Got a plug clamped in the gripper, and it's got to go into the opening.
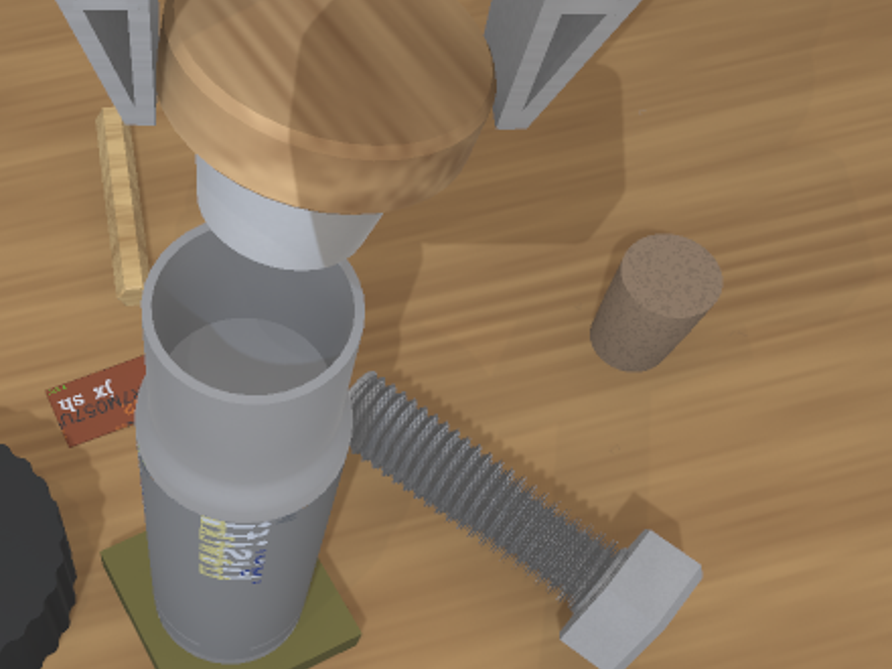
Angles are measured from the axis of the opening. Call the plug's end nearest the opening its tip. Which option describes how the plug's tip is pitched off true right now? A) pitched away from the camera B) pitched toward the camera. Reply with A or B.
B
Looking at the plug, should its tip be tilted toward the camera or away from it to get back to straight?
away
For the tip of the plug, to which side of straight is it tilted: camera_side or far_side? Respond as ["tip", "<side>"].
["tip", "camera_side"]
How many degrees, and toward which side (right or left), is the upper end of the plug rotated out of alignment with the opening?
8.7° to the right
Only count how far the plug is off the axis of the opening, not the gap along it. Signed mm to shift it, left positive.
2.7 mm
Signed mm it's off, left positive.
-2.7 mm
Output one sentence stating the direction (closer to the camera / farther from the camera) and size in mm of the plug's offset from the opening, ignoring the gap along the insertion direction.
The plug is 7.3 mm farther from the camera.
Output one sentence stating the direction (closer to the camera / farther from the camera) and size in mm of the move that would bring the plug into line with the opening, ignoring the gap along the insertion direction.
Move it 7.3 mm closer to the camera.
